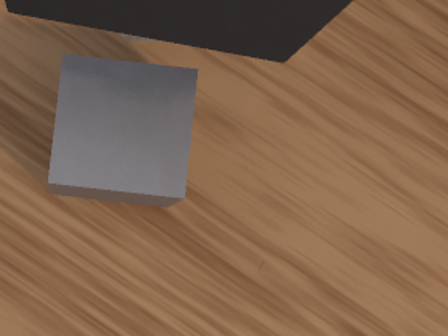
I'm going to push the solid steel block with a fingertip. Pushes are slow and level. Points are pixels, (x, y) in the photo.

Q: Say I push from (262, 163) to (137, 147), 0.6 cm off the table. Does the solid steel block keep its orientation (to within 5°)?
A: Yes.
